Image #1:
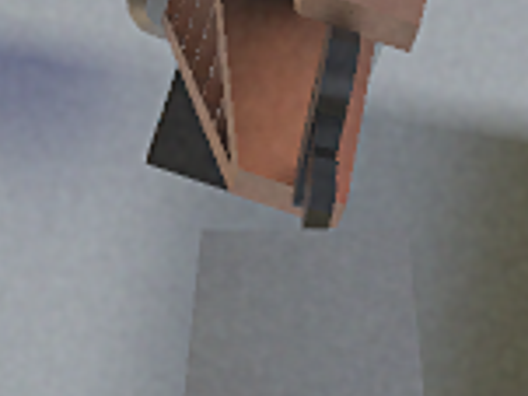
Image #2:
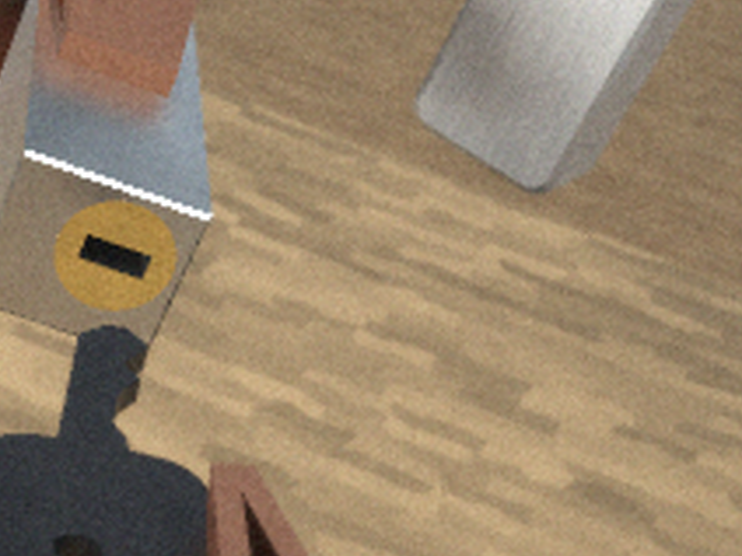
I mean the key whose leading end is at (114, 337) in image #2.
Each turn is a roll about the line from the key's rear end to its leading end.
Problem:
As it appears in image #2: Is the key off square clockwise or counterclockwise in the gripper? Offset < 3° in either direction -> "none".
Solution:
Clockwise
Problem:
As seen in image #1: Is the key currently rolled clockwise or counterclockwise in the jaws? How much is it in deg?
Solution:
Counterclockwise, 8°
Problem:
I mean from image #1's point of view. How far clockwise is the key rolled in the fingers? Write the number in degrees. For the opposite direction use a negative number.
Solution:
-8
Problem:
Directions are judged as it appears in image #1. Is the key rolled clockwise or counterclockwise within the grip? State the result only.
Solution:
Counterclockwise
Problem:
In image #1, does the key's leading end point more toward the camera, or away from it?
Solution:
Toward
